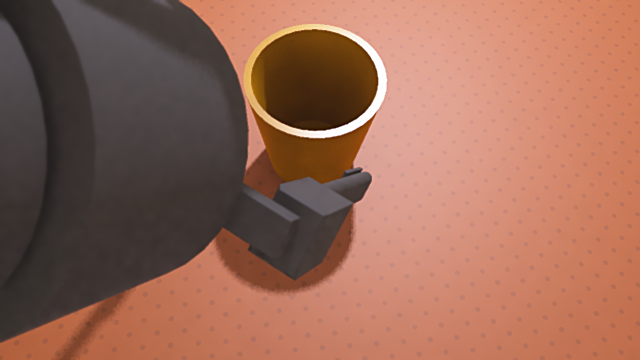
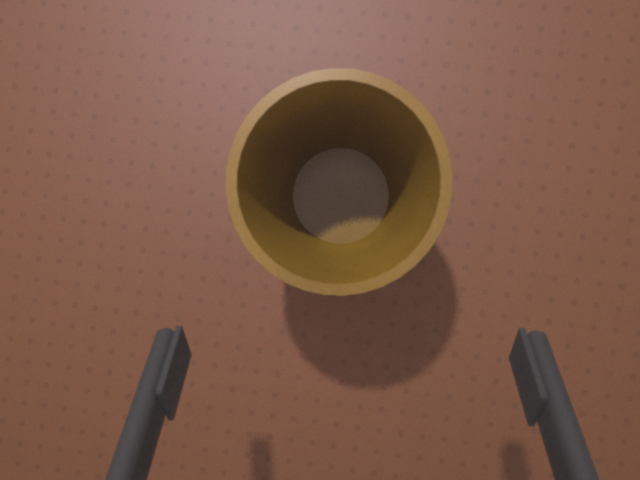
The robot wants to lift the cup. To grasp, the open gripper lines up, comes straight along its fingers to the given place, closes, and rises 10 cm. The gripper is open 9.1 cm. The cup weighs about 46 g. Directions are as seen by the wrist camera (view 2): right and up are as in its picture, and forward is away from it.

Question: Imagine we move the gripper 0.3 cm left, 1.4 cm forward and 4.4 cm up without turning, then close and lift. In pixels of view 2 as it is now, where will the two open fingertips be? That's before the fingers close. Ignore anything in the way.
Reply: (190, 189) and (486, 187)

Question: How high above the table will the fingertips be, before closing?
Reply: 6.9 cm

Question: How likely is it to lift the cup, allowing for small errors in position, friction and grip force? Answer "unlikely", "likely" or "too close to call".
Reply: likely

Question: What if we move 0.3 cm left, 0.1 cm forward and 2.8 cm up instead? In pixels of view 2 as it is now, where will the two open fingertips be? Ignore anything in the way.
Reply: (177, 242) and (500, 242)

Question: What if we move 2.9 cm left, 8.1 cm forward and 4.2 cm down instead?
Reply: (168, 397) and (374, 400)

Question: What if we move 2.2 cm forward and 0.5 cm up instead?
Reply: (204, 312) and (487, 314)

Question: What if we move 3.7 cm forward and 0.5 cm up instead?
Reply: (214, 306) and (472, 307)

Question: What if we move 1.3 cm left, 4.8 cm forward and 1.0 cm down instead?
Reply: (185, 341) and (427, 344)

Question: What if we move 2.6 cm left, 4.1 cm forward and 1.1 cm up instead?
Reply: (145, 286) and (396, 286)
